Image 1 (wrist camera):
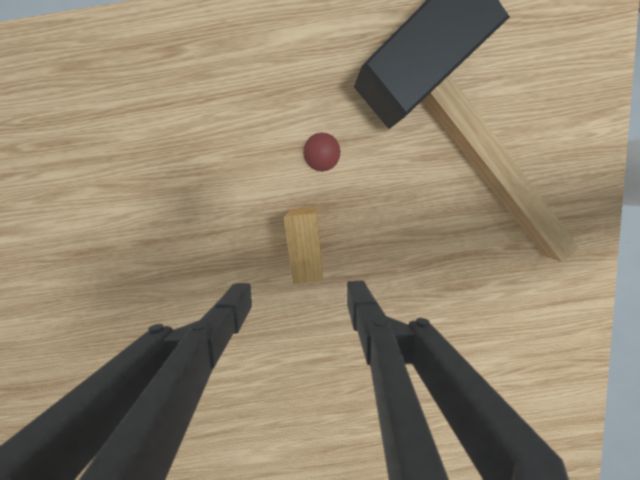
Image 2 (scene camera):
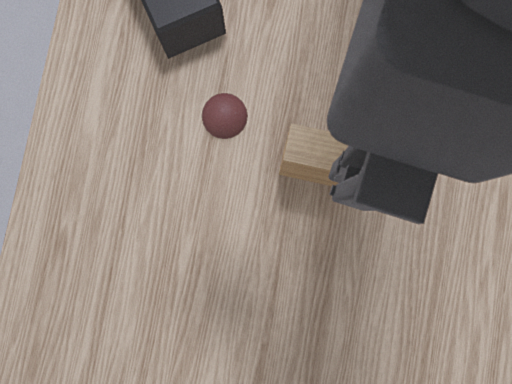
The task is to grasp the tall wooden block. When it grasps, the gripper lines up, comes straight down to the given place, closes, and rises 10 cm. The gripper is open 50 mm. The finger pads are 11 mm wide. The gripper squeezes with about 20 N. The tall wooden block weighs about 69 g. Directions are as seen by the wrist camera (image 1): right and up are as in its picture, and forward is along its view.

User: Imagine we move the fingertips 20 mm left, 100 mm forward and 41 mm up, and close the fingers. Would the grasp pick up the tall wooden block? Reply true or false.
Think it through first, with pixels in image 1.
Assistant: Open fingertips: (258, 227) and (313, 226)
Their height above the table: 52 mm
Way in: a finger hits the tall wooden block at (314, 222).
Answer: false

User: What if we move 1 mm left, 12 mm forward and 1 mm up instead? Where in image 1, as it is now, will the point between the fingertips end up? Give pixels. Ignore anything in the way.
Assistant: (298, 287)

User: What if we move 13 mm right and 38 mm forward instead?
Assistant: (323, 282)
